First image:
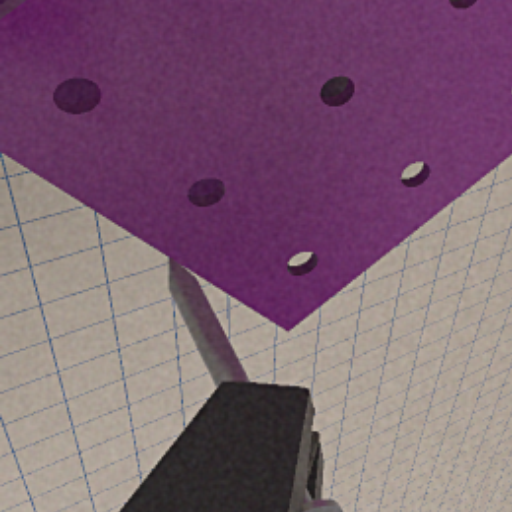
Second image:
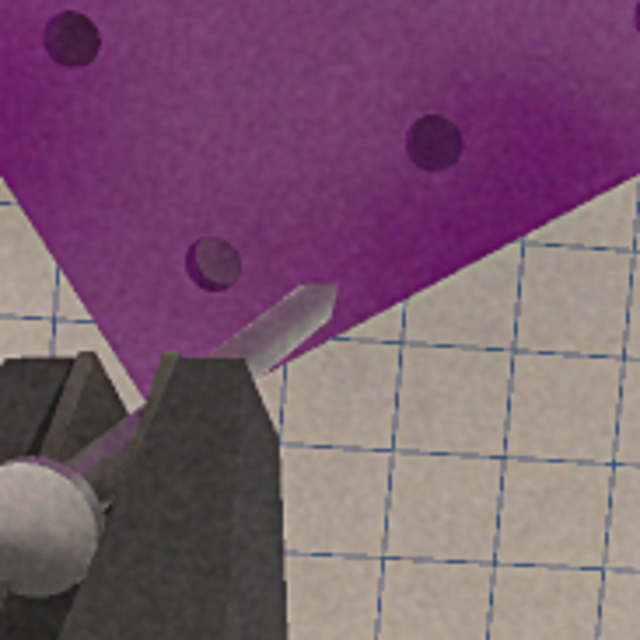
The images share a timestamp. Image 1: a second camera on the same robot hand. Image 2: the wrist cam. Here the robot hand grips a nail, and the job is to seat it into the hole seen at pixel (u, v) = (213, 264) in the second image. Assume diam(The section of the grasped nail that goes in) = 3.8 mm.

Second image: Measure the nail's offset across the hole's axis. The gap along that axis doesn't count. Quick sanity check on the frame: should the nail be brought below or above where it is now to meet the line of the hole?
Below
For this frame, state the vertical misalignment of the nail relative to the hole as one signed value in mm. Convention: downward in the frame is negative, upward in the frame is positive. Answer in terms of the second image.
+3.4 mm
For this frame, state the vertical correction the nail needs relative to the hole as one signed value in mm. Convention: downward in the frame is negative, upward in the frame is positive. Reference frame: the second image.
-3.4 mm
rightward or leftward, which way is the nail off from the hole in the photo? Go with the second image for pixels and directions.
rightward
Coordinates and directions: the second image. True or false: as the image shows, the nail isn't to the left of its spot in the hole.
True
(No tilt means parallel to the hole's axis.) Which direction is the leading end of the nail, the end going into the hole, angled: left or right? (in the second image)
right
